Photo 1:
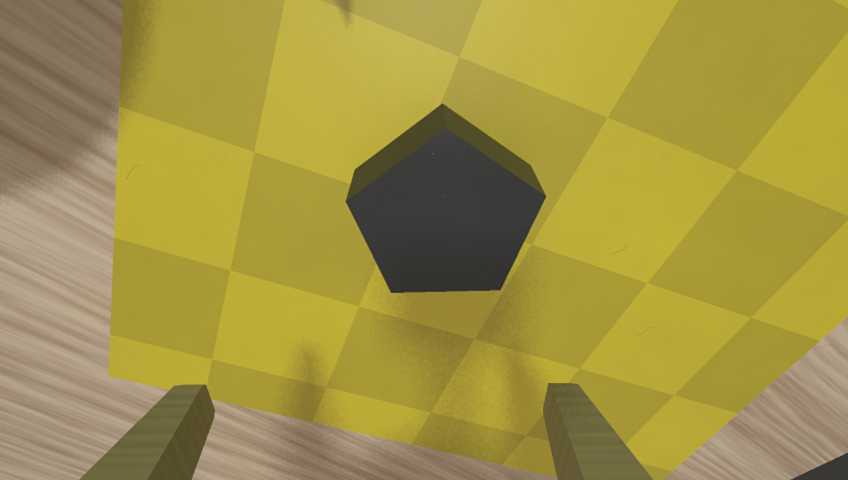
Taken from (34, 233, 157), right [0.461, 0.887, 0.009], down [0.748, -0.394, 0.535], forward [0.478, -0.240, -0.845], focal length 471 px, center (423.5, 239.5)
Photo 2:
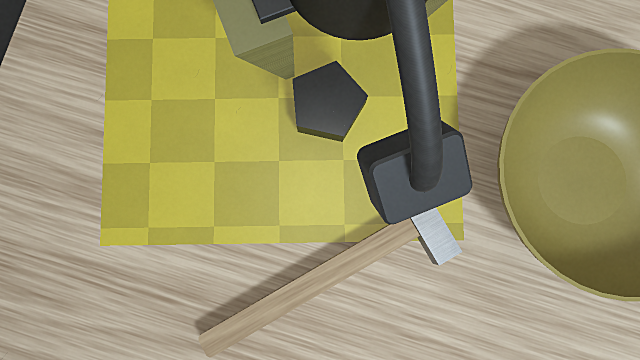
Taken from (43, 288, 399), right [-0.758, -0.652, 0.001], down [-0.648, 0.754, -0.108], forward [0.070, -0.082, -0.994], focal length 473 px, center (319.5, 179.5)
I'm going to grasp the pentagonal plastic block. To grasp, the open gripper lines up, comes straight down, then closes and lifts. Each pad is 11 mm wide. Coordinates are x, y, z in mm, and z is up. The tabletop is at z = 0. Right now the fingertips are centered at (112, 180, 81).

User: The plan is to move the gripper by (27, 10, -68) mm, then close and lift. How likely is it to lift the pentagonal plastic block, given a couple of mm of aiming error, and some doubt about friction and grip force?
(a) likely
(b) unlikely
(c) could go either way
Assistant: b
